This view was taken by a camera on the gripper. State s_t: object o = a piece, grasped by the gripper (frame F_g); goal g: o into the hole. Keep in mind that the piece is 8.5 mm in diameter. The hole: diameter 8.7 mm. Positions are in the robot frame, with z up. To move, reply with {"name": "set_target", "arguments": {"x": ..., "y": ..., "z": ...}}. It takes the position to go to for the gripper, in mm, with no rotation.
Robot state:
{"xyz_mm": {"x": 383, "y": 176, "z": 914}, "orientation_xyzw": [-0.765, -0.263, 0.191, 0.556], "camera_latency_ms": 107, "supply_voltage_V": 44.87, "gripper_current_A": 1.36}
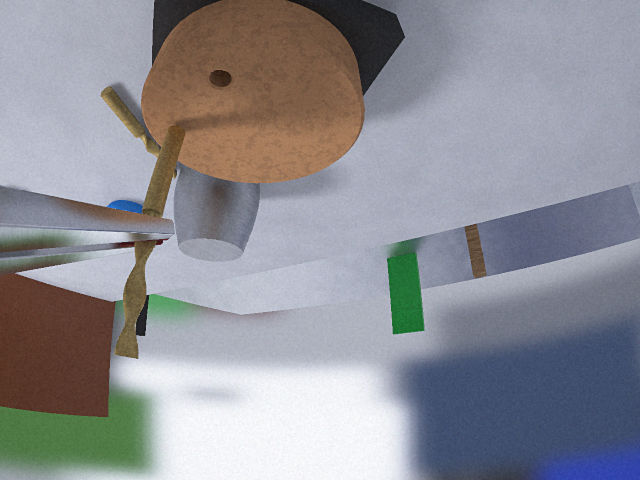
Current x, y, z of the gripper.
{"x": 383, "y": 176, "z": 914}

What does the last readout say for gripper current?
1.36 A

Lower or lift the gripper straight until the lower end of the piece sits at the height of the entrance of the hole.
{"name": "set_target", "arguments": {"x": 383, "y": 176, "z": 912}}
